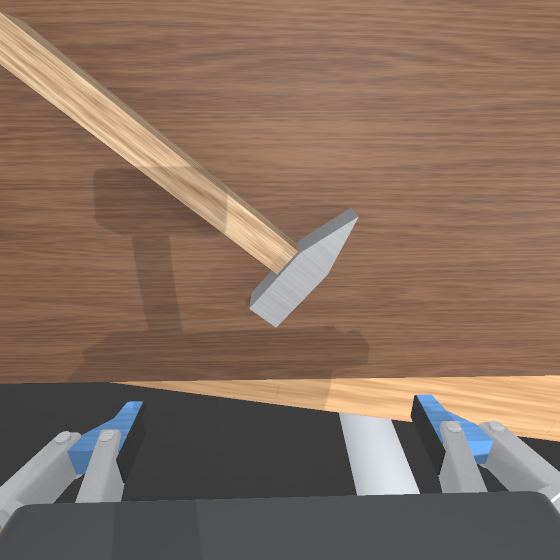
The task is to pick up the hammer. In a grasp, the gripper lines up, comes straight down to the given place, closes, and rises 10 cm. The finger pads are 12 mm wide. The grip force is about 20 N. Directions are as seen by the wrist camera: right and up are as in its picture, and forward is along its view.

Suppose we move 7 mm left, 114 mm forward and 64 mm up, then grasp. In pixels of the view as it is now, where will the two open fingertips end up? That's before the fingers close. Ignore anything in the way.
(198, 265) and (343, 262)

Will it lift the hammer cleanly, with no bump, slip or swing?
Yes
